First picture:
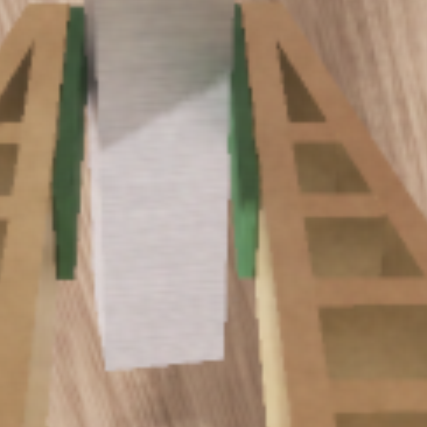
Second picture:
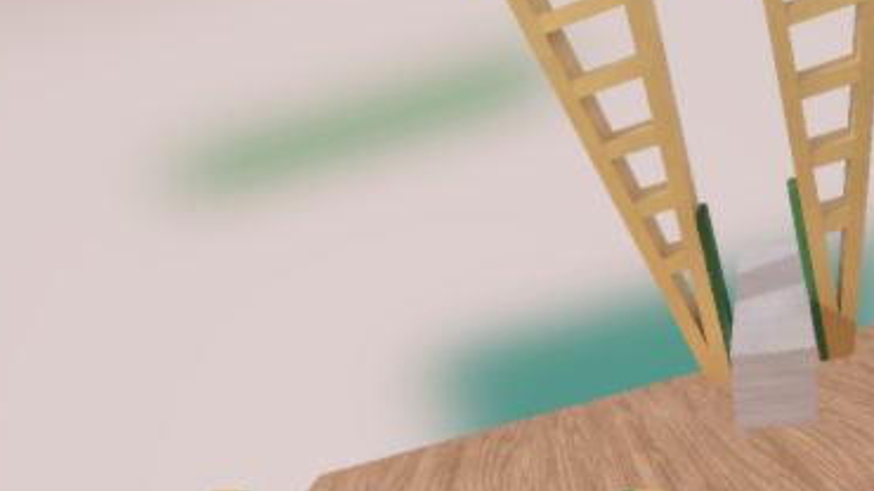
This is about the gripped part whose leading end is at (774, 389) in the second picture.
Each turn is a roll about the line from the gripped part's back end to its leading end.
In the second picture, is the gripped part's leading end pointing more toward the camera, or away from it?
toward

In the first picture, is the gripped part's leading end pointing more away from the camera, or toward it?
away

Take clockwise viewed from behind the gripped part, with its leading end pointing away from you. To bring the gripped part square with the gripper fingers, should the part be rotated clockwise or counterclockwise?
clockwise

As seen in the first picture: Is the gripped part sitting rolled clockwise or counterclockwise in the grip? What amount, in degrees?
counterclockwise, 7°

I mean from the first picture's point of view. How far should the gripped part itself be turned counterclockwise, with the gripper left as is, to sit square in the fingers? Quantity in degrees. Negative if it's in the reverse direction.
-7

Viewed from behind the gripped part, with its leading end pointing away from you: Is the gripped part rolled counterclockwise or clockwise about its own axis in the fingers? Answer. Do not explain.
counterclockwise
